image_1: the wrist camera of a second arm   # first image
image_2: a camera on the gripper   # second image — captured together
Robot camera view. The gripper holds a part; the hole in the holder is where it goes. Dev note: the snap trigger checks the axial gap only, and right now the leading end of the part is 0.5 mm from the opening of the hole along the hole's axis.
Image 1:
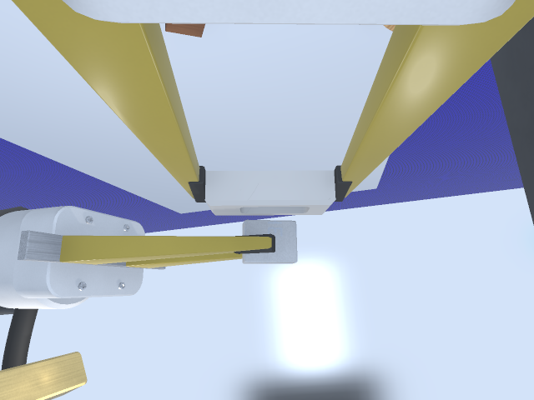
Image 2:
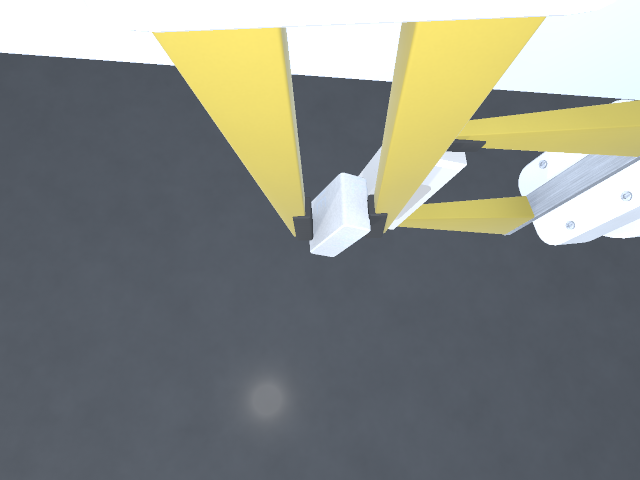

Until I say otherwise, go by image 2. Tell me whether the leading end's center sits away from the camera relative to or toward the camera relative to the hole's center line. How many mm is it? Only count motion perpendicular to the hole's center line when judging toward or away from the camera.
toward, 15.1 mm
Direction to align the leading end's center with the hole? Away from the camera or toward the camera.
away
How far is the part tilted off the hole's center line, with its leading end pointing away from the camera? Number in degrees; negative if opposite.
0
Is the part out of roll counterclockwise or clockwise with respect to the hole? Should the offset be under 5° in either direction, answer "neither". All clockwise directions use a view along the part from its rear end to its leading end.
clockwise
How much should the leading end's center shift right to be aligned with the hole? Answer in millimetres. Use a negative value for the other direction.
25.6
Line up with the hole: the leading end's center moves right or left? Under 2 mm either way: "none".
right
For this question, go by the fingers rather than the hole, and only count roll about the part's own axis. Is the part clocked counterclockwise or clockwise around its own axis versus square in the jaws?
clockwise
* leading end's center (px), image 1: (269, 221)
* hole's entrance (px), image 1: (274, 210)
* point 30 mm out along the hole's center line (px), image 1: (275, 273)
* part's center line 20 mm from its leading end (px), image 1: (269, 257)
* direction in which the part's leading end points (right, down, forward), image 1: [-0.01, -0.97, 0.23]
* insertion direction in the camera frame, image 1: [-0.01, -0.97, 0.23]
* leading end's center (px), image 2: (336, 192)
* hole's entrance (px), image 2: (397, 202)
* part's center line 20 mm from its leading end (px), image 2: (338, 235)
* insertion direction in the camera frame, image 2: [-0.03, -0.91, 0.41]
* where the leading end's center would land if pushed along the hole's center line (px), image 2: (336, 191)
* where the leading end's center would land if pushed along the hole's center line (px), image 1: (269, 221)
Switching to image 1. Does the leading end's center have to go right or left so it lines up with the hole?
right
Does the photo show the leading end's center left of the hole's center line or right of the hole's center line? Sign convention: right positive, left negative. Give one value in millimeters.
-2.9
